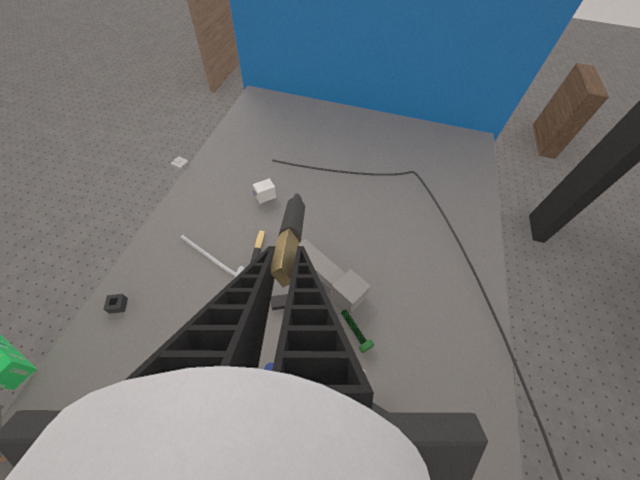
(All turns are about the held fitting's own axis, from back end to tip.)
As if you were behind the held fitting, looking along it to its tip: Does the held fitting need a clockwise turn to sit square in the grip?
Yes
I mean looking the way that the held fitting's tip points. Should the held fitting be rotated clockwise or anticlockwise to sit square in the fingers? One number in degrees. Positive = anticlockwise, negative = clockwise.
-32
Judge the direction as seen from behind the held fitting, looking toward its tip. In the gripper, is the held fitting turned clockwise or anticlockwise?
Anticlockwise
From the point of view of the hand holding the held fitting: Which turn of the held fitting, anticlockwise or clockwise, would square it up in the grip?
Clockwise
